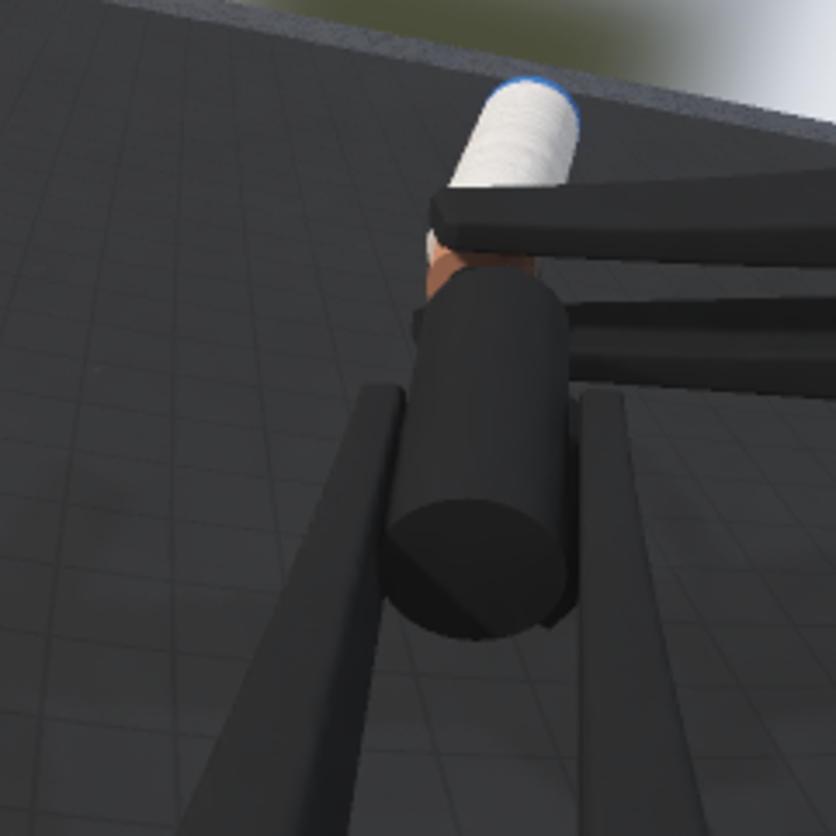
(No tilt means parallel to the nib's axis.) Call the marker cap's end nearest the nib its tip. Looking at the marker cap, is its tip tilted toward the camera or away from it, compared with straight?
away
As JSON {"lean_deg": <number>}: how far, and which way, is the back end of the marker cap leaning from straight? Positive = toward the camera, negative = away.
{"lean_deg": 2}
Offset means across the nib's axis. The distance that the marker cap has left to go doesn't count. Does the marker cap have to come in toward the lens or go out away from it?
out
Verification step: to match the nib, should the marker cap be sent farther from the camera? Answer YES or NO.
YES
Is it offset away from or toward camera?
Toward
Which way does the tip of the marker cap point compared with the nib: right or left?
Left
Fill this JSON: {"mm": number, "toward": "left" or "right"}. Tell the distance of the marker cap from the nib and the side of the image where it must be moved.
{"mm": 4.8, "toward": "left"}
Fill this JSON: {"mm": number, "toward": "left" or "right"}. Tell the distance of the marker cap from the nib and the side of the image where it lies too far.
{"mm": 4.8, "toward": "right"}
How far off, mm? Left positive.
-4.8 mm
